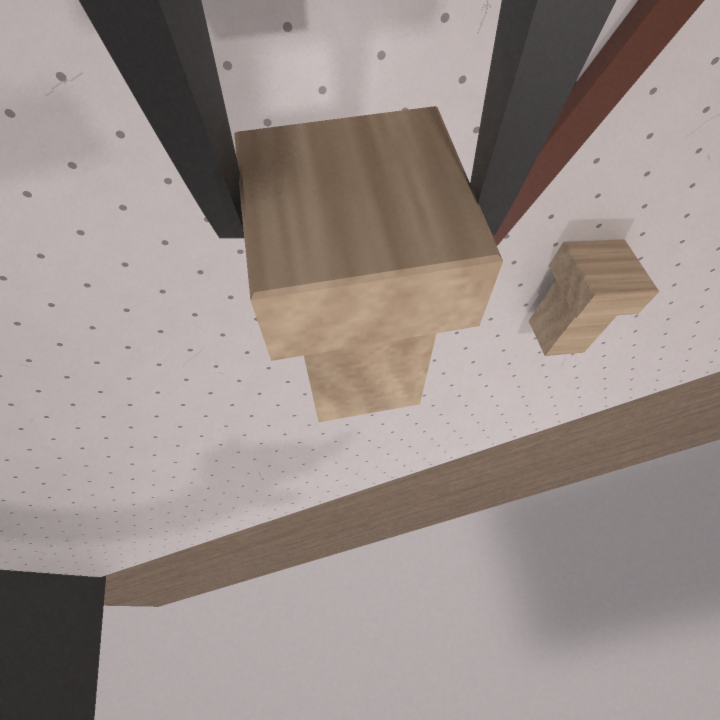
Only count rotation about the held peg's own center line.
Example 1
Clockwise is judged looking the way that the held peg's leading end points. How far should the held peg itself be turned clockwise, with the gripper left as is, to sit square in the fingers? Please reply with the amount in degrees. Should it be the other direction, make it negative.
11
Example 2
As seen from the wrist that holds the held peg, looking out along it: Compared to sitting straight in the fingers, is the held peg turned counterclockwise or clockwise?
Counterclockwise
